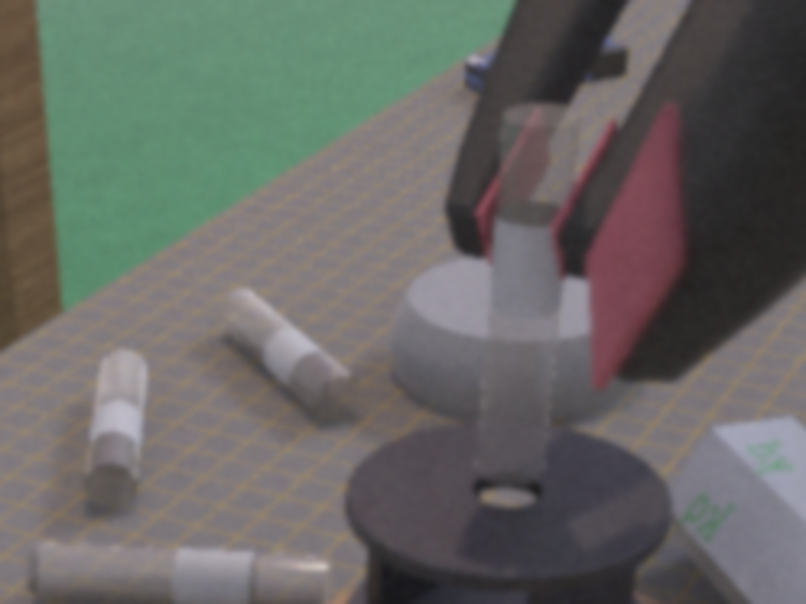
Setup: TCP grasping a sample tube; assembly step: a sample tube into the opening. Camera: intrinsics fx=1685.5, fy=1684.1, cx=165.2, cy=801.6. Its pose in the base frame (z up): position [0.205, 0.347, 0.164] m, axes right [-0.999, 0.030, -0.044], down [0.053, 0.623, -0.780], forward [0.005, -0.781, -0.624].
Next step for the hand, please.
It's lined up and straight, so push it straight in.
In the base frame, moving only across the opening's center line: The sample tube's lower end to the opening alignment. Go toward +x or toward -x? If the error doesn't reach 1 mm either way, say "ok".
ok
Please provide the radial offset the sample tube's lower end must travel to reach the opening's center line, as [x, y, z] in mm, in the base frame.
[0.2, 0.3, 0.0]
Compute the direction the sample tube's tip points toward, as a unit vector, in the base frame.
[0.00, 0.00, -1.00]
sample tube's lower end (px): (509, 471)
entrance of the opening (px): (507, 489)
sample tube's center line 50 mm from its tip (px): (539, 145)
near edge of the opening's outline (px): (505, 506)
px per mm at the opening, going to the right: 6.5
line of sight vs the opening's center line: 62°
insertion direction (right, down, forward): [0.04, 0.78, 0.62]
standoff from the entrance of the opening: 2.9 mm
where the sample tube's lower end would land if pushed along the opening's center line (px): (508, 488)
